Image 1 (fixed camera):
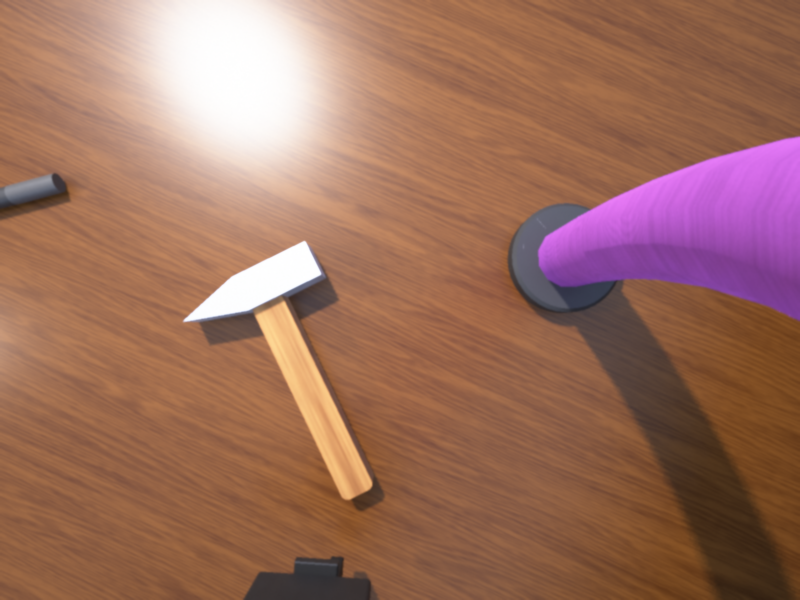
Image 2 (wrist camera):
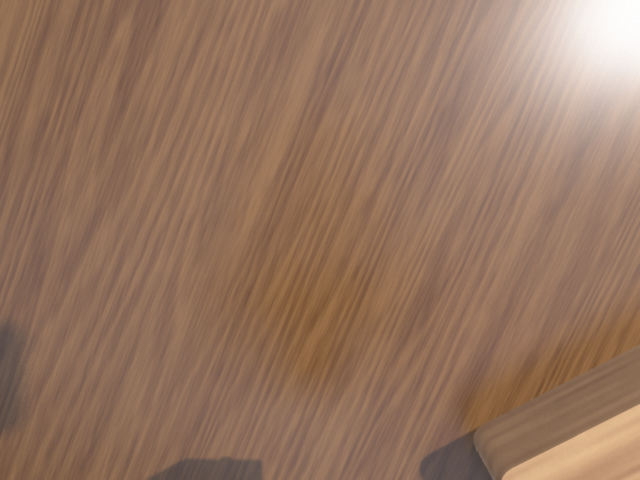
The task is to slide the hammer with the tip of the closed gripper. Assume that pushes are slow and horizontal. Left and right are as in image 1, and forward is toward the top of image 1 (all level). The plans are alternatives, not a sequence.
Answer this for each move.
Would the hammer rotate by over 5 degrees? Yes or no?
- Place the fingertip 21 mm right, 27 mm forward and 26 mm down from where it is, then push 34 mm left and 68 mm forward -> No
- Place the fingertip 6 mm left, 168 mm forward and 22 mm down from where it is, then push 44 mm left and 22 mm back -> Yes
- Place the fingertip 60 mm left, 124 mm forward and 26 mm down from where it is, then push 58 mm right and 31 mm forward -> Yes
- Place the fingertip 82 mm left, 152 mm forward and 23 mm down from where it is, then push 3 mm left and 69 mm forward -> Yes
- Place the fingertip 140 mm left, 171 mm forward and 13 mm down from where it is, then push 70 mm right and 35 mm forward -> Yes
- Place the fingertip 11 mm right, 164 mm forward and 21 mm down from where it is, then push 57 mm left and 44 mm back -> Yes
